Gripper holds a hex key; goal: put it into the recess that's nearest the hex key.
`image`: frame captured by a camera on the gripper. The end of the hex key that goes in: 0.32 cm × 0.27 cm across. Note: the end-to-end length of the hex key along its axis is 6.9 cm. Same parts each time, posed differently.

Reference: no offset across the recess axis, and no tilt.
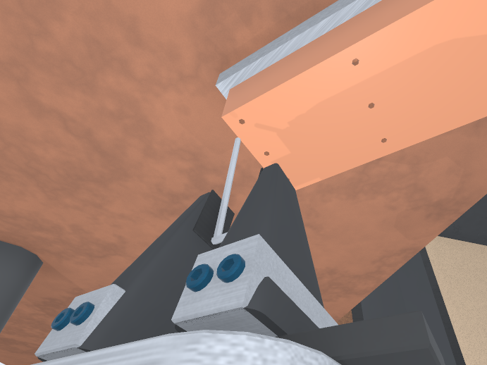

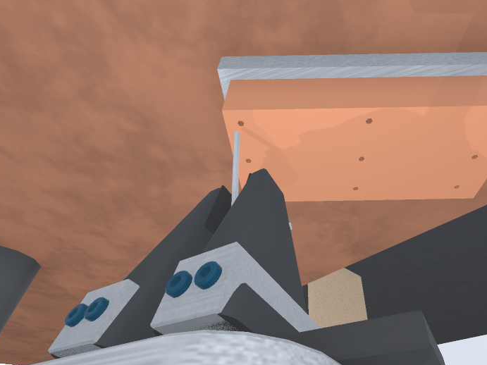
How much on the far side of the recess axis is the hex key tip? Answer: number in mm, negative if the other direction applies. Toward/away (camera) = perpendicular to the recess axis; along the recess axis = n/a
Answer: 2
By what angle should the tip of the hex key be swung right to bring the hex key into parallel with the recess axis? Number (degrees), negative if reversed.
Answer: 6
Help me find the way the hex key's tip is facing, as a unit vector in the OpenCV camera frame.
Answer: [-0.12, -0.79, 0.60]

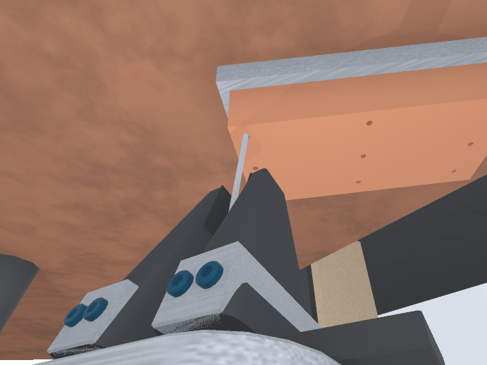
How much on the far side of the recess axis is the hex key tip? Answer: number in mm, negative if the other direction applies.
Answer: -5
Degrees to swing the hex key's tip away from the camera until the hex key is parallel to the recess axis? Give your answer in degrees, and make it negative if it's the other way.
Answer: -6
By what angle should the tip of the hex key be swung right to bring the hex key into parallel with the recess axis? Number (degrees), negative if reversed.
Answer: -6
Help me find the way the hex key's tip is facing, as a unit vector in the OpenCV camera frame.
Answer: [-0.01, -0.77, 0.64]

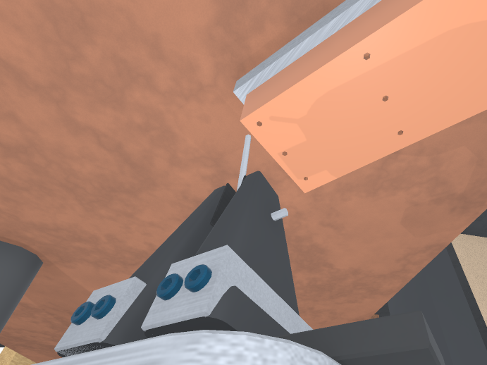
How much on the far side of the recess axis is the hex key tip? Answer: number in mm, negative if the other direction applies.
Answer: -5
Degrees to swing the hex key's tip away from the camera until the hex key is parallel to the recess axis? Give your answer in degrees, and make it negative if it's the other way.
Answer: -2
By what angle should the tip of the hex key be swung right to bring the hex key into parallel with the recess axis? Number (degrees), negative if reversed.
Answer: 2
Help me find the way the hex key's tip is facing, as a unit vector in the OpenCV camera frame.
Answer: [-0.04, -0.74, 0.67]
